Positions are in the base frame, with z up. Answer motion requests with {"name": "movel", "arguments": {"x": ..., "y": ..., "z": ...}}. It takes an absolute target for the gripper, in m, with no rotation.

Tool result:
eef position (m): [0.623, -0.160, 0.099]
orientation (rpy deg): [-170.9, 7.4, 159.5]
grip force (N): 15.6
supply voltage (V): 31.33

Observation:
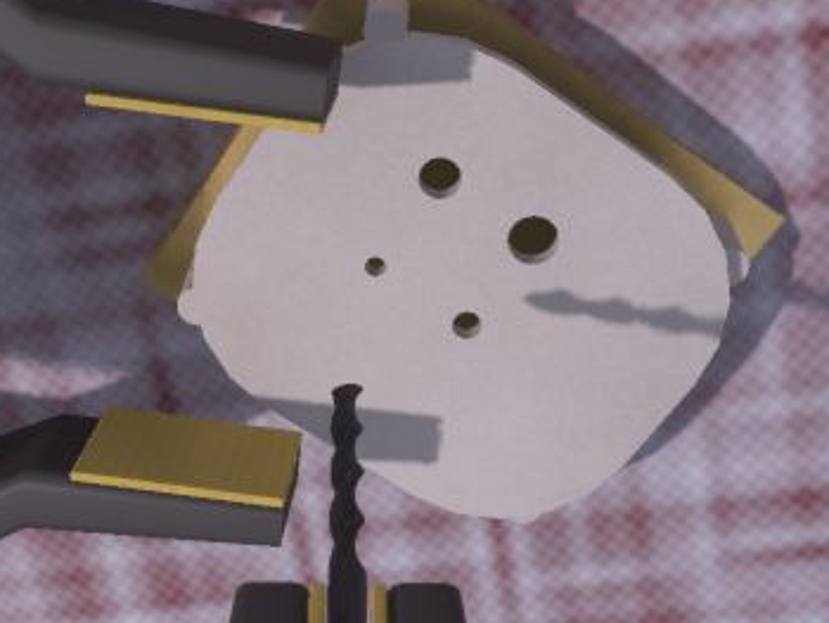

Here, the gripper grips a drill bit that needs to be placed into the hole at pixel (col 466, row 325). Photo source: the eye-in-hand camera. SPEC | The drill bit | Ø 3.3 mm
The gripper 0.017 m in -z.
{"name": "movel", "arguments": {"x": 0.623, "y": -0.160, "z": 0.082}}
